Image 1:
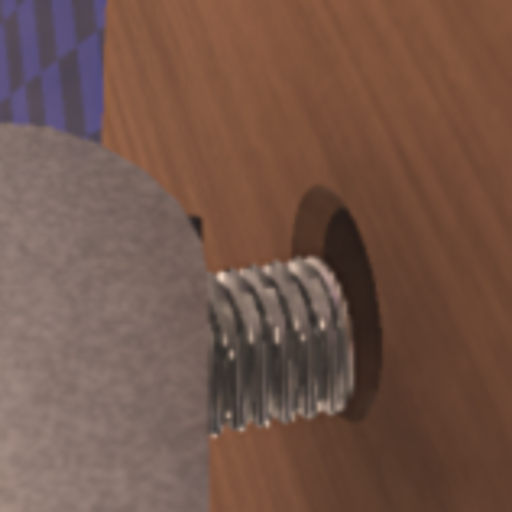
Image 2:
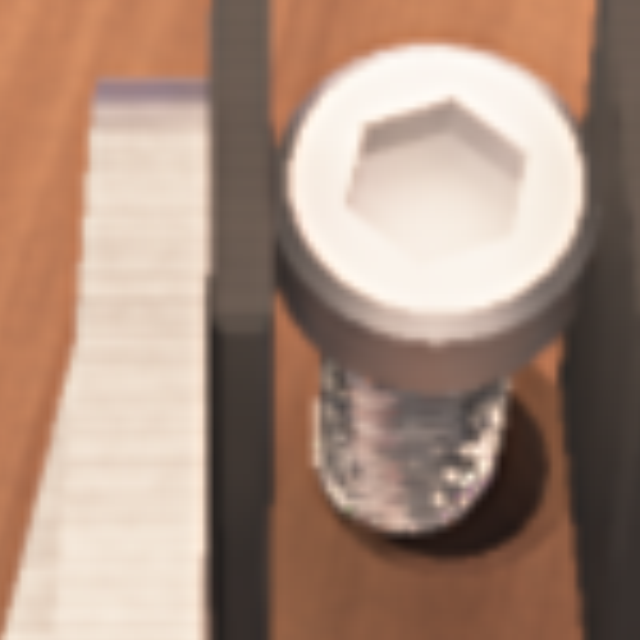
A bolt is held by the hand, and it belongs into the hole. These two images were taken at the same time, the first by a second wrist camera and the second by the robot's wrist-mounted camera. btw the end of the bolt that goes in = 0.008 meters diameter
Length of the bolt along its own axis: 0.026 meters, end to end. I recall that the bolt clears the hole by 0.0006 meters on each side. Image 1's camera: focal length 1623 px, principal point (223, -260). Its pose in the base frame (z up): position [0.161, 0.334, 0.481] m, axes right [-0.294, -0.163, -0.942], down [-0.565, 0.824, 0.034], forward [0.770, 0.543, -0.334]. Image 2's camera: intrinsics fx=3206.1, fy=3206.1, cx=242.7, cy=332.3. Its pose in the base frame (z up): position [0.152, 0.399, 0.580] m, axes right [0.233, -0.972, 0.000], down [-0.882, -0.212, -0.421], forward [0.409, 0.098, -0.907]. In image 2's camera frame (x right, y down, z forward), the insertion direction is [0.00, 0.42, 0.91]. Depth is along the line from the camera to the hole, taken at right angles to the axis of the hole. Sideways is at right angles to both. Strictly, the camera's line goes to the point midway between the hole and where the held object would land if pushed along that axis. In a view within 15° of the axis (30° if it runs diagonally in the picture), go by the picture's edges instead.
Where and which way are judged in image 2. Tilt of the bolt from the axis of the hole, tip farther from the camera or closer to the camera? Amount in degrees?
0°
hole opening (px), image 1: (333, 301)
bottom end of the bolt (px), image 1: (327, 332)
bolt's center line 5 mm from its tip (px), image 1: (237, 348)
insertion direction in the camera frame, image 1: [0.94, -0.03, 0.33]
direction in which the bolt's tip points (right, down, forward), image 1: [0.94, -0.03, 0.33]
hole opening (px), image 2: (448, 452)
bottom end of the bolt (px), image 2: (404, 452)
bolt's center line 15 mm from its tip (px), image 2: (421, 307)
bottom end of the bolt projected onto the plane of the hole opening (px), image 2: (404, 454)
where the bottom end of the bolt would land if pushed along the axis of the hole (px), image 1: (330, 332)
